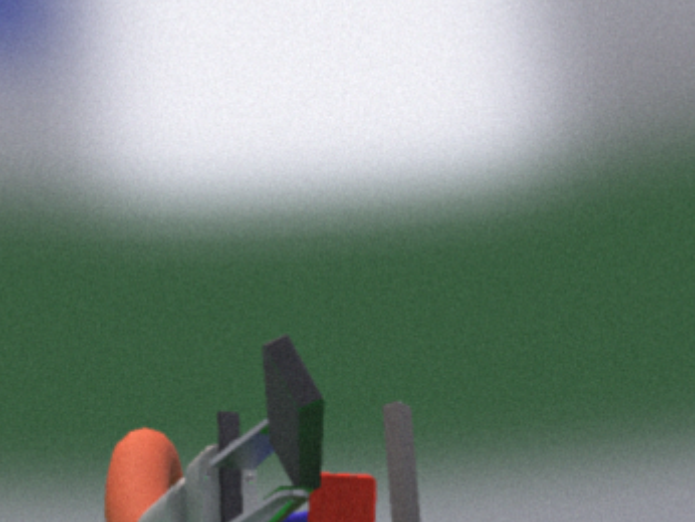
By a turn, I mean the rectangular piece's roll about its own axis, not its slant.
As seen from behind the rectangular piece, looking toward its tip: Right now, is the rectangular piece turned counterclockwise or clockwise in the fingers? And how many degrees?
24° clockwise

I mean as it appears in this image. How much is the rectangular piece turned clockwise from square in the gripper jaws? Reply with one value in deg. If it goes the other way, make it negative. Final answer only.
-24

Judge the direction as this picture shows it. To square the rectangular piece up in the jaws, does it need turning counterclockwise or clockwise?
clockwise

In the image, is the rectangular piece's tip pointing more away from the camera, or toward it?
toward
